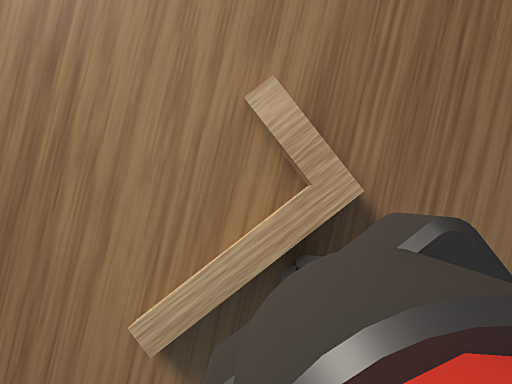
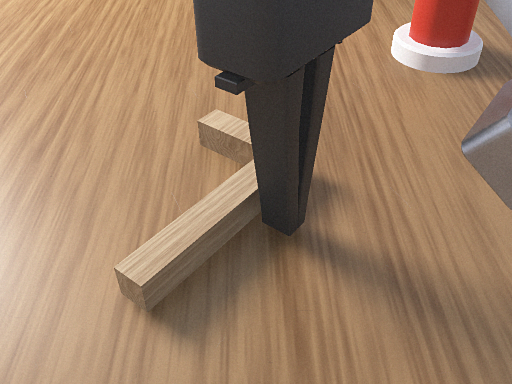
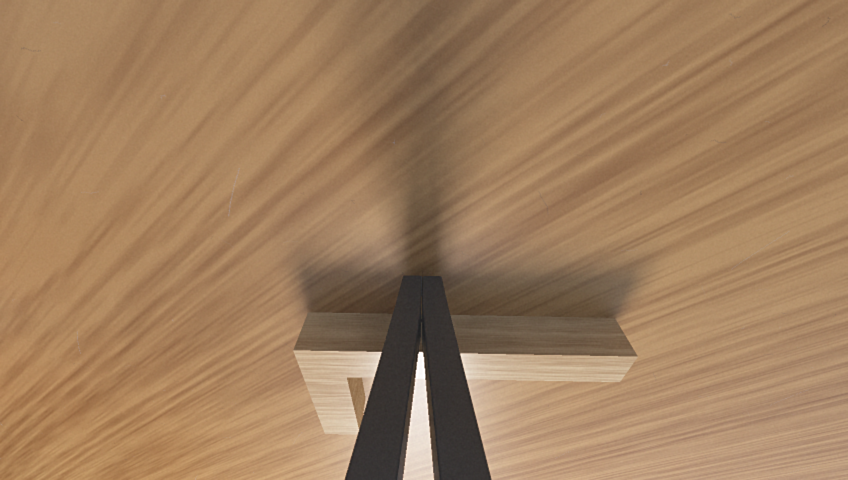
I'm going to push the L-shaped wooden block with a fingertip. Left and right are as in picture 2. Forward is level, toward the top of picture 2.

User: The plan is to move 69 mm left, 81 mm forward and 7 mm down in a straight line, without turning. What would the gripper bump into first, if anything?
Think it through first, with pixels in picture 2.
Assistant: Path of the gripper's tip: (283, 221) to (192, 157)
Height above the table: 5 mm to -1 mm
After 10 mm, a finger hits the L-shaped wooden block at (268, 179).
Answer: The L-shaped wooden block
